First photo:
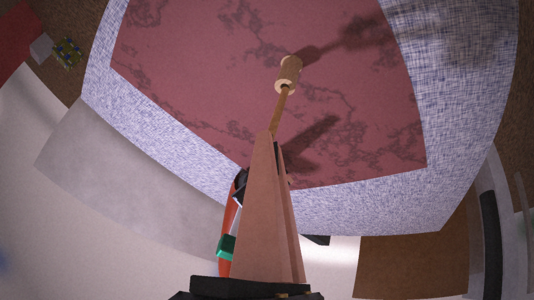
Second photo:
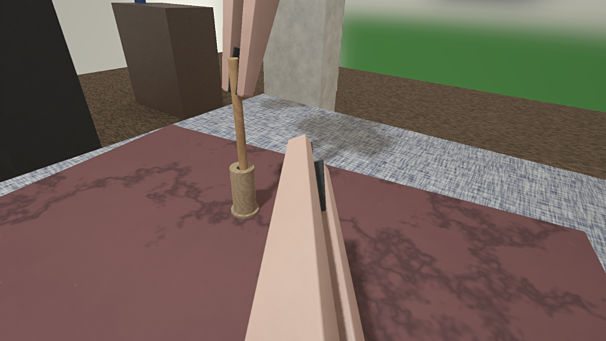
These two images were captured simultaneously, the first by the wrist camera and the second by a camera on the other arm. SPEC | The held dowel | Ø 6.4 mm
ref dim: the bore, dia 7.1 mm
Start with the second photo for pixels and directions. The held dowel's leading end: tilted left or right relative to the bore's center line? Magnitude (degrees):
right, 1°
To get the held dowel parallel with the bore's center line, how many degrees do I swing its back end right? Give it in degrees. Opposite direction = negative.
1
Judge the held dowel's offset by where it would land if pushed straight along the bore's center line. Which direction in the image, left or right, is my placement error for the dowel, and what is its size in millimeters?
Right, 1.4 mm
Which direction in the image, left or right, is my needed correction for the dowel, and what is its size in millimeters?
Left, 1.4 mm
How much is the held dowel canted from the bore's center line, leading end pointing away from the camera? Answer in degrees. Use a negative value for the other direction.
1
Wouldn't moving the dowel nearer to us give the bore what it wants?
No
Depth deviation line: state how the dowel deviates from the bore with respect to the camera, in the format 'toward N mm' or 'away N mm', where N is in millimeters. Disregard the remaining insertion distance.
toward 1.8 mm
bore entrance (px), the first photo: (284, 87)
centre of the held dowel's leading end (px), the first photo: (285, 89)
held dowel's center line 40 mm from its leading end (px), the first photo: (274, 124)
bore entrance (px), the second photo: (241, 167)
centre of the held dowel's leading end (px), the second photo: (243, 167)
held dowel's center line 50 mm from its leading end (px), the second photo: (237, 100)
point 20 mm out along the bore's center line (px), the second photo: (239, 142)
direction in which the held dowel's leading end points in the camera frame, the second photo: [-0.02, 0.85, 0.52]
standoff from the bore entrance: 0.2 mm
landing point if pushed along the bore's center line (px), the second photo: (243, 168)
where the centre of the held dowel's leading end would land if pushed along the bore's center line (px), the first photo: (285, 89)
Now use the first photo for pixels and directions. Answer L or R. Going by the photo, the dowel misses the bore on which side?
R
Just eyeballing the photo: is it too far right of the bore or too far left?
It's too far right.
